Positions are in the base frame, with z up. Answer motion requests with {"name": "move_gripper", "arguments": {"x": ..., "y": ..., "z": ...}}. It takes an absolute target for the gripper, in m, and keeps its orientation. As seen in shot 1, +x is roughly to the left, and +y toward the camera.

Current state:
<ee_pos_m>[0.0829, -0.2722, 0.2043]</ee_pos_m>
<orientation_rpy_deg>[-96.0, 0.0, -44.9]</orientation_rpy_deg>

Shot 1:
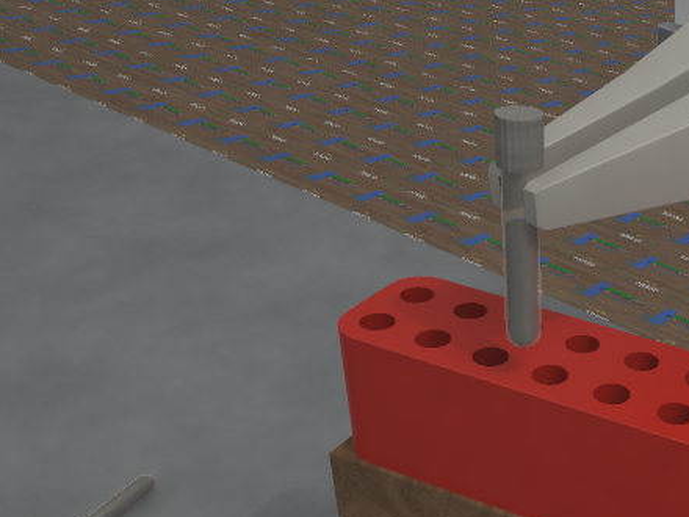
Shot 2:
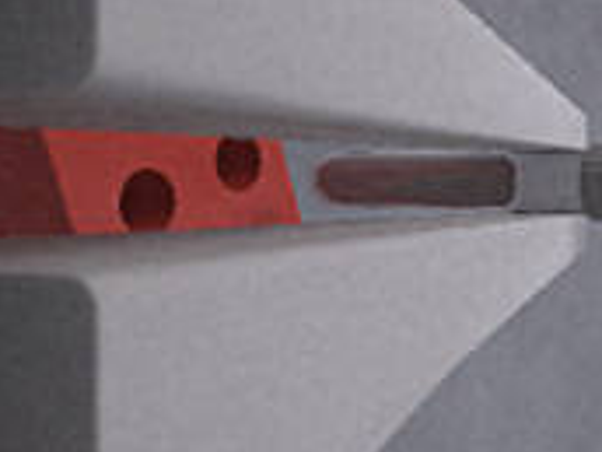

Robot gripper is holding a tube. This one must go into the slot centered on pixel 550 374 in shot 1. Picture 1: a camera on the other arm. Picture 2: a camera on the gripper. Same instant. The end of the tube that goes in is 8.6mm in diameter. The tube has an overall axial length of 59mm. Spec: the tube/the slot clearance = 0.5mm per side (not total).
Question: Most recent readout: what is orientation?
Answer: [-96.0, 0.0, -44.9]
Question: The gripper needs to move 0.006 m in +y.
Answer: {"name": "move_gripper", "arguments": {"x": 0.0829, "y": -0.2662, "z": 0.2043}}
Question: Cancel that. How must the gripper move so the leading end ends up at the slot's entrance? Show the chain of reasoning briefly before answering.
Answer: Now at [0.0829, -0.2722, 0.2043]
Move by [-0.0063, -0.0023, -0.0098]
x: 0.0829 - 0.0063 = 0.0766
y: -0.2722 - 0.0023 = -0.2745
z: 0.2043 - 0.0098 = 0.1945
Final answer: {"name": "move_gripper", "arguments": {"x": 0.0766, "y": -0.2745, "z": 0.1945}}
